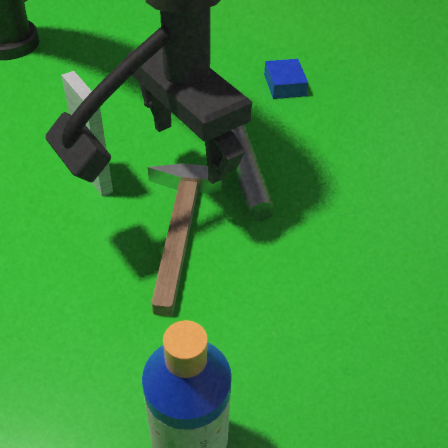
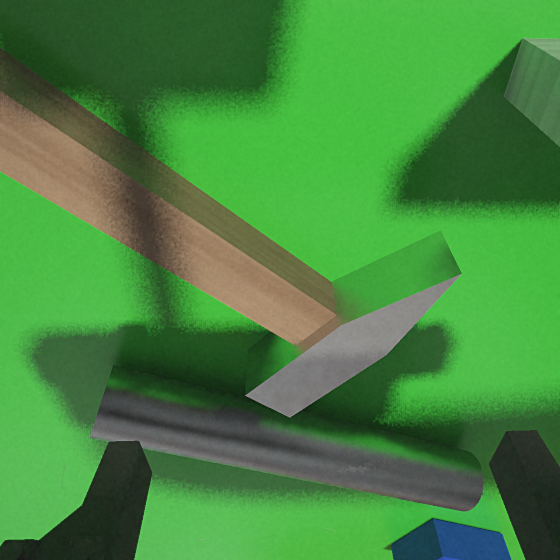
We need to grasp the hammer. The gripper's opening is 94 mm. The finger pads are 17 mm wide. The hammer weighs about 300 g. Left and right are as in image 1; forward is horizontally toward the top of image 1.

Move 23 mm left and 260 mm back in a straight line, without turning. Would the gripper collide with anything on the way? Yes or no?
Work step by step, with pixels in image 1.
Path of the gripper's tip: (189, 152) to (147, 367)
Height above the table: 61 mm to 61 mm
After 198 mm, a finger hits the bottle at (204, 341).
Answer: Yes
